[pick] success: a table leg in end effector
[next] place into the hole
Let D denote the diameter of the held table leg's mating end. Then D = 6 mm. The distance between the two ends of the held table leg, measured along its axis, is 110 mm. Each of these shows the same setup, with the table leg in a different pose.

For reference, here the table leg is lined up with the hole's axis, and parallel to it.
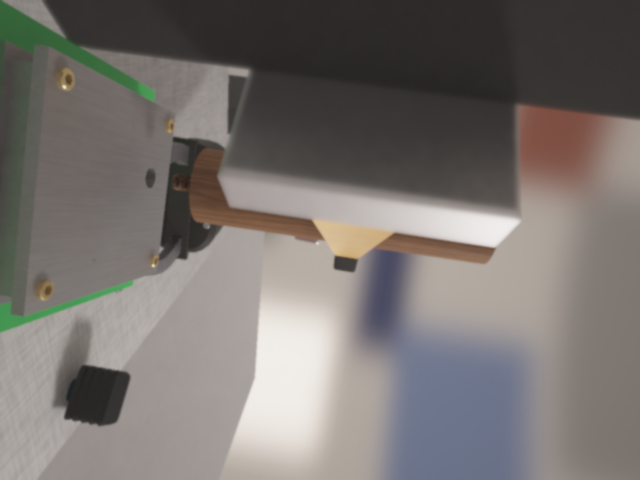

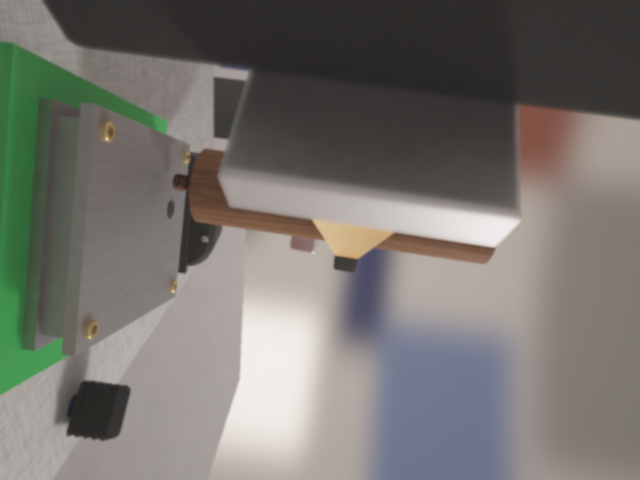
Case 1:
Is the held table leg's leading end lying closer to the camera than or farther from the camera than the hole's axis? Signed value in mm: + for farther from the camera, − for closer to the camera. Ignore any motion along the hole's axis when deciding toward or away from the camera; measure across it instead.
-6.5
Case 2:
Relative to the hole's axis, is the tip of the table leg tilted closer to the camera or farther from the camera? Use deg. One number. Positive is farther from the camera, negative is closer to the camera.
+3
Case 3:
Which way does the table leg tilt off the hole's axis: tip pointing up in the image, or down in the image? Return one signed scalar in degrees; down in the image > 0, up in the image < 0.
-1
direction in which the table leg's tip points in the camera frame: [-0.99, -0.15, 0.07]

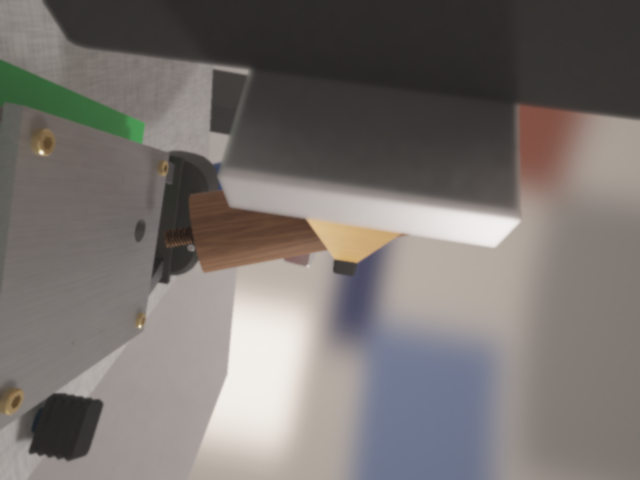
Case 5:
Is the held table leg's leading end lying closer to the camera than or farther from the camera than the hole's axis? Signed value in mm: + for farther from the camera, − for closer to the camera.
+7.6
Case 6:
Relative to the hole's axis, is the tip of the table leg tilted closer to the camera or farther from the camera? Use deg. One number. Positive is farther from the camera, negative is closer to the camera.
-8
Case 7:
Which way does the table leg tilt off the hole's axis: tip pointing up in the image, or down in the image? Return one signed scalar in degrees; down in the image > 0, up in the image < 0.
+20
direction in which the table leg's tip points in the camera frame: [-0.98, 0.17, -0.14]

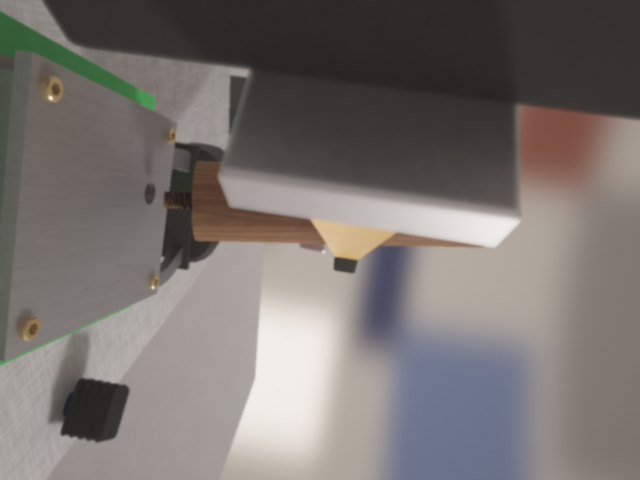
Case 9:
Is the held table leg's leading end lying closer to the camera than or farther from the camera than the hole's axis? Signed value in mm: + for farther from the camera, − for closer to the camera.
-0.6
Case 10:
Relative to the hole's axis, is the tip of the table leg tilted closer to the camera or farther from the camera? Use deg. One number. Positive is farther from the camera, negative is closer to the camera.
-13
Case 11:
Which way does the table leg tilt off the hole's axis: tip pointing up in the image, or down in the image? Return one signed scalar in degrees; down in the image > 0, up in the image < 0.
+6
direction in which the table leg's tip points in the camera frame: [-0.99, -0.03, -0.15]

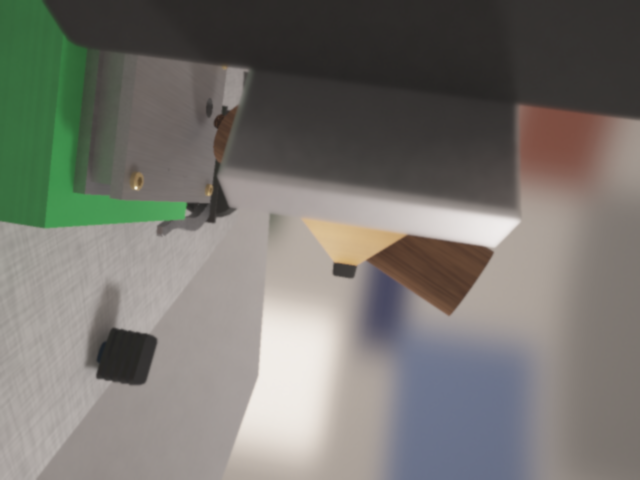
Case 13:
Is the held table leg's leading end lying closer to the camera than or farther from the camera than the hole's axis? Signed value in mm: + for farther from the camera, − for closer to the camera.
+0.1
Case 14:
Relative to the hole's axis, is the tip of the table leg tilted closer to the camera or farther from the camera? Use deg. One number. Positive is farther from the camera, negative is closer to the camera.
+19
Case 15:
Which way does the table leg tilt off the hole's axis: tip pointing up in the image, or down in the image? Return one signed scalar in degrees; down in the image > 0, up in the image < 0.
-21
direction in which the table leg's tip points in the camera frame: [-0.79, -0.55, 0.28]

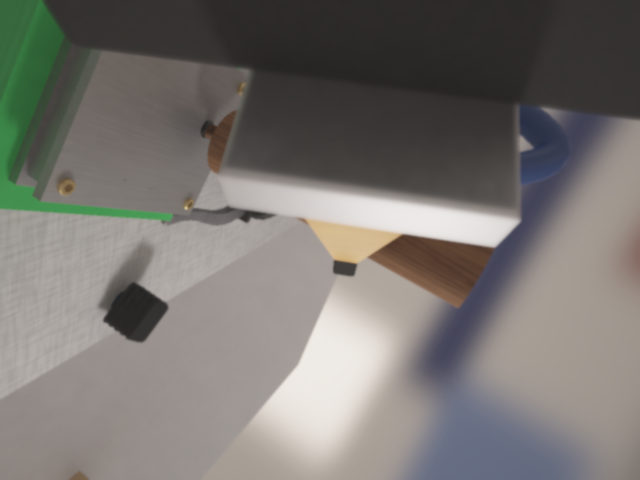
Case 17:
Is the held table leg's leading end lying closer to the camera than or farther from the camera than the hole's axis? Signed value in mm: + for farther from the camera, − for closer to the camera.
+0.2
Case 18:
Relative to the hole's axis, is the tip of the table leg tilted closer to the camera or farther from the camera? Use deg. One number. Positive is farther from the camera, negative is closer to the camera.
0
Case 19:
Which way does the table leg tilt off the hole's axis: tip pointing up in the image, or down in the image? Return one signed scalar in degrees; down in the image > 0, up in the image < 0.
0
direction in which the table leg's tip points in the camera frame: [-0.84, -0.48, 0.26]
